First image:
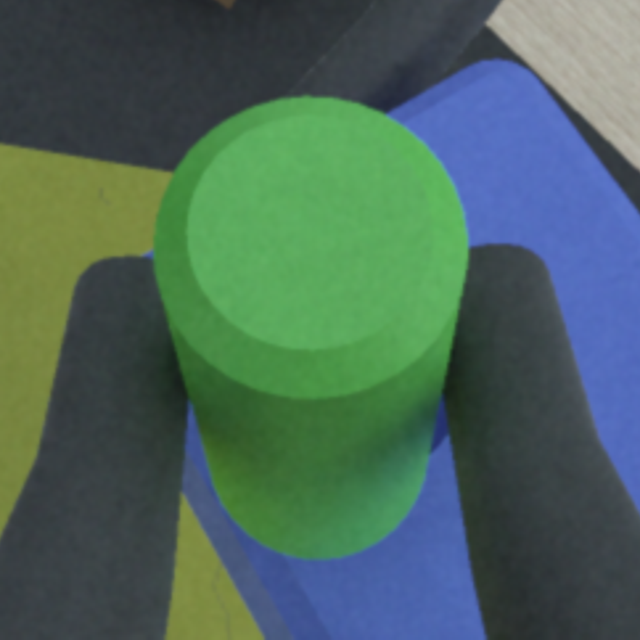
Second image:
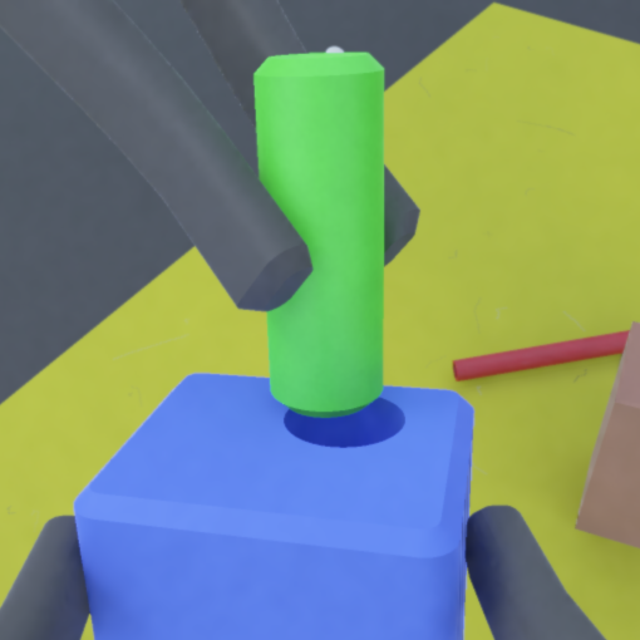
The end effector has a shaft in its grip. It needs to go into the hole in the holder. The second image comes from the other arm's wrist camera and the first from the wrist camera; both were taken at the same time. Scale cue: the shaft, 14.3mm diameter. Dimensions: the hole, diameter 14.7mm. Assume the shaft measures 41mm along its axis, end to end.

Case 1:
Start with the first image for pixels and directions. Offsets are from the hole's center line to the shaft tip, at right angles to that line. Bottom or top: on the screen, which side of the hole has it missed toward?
bottom

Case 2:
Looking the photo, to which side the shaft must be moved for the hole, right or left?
Right
